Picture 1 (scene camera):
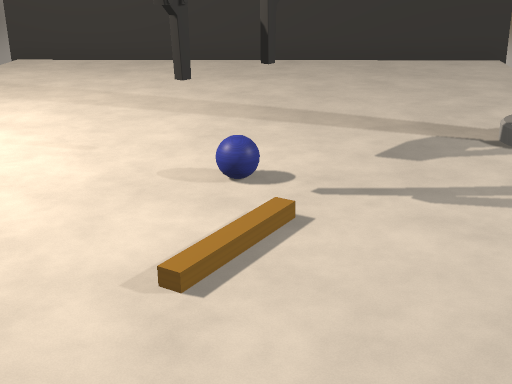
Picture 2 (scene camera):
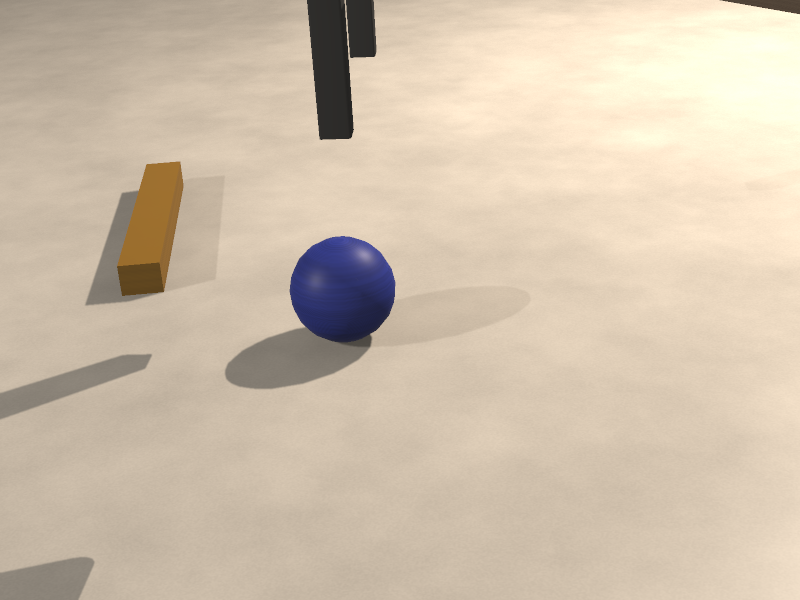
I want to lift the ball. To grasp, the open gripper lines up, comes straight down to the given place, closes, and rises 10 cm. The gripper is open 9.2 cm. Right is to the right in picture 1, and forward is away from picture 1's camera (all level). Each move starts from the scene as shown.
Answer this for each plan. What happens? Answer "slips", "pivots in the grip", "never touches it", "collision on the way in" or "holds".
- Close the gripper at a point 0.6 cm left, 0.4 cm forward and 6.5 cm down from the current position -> slips
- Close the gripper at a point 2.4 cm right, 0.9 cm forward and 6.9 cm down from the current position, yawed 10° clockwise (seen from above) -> holds
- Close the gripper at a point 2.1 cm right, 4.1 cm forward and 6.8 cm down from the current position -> collision on the way in
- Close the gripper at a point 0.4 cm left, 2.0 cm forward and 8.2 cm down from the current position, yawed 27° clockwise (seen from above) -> never touches it
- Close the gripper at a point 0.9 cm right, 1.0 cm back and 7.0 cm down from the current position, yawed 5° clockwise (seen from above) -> holds
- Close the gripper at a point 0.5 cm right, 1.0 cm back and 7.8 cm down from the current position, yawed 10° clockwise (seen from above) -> holds
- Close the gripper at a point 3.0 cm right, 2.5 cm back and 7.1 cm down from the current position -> never touches it
